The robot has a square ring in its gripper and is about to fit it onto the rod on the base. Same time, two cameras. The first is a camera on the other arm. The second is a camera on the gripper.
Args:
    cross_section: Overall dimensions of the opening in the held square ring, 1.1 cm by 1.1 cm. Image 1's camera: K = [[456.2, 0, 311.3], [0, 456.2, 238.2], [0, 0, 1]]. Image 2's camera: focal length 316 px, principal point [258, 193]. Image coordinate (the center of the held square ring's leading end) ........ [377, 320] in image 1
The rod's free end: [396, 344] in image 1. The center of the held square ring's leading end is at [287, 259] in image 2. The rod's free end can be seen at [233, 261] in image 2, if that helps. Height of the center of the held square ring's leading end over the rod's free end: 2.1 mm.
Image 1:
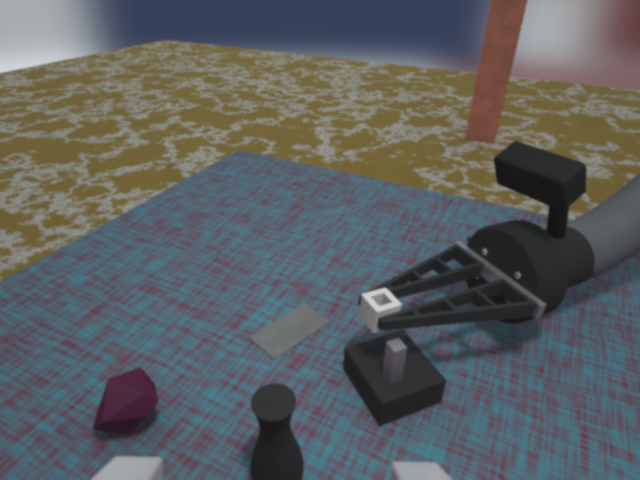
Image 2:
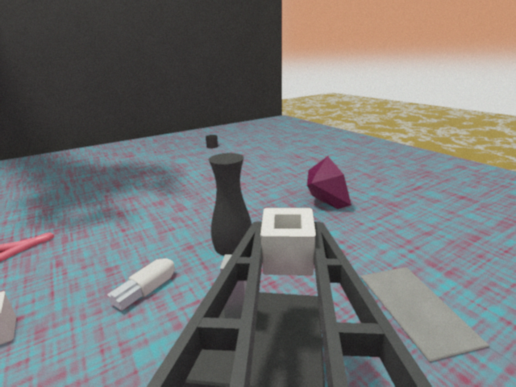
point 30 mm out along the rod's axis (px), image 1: [401, 310]
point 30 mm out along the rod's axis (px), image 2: [228, 199]
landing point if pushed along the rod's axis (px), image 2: [287, 263]
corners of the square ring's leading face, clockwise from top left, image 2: [265, 244], [310, 245], [313, 276], [262, 275]
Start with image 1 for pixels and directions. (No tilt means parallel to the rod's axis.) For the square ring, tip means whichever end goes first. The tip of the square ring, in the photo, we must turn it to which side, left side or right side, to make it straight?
right
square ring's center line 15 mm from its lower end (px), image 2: [287, 229]
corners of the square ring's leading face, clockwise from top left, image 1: [358, 315], [382, 308], [398, 326], [373, 333]
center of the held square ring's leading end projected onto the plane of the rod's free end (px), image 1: [377, 322]
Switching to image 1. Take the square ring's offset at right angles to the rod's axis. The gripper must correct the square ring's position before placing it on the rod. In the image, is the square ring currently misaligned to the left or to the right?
To the left
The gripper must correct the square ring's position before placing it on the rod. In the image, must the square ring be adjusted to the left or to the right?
To the right
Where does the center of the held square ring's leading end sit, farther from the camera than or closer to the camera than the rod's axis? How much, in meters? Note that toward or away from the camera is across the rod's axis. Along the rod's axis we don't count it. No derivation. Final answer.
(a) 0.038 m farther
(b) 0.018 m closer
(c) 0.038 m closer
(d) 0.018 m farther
d
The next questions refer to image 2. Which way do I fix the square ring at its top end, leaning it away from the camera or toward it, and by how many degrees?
Away from the camera, 2.6°
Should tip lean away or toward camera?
toward
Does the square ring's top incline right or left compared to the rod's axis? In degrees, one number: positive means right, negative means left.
-0.9
